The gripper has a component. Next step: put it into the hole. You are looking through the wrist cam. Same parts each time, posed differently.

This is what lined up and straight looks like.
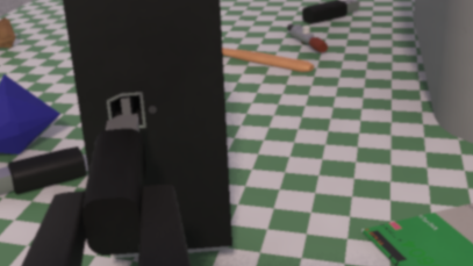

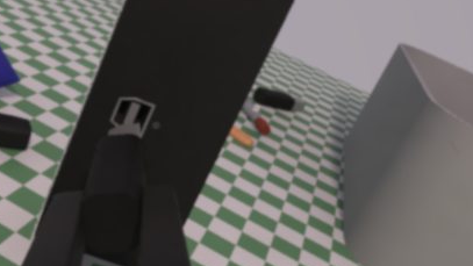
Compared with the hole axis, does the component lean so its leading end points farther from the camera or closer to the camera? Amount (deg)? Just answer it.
farther, 2 degrees

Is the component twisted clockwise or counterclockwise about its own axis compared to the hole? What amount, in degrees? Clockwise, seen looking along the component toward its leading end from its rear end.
counterclockwise, 27 degrees
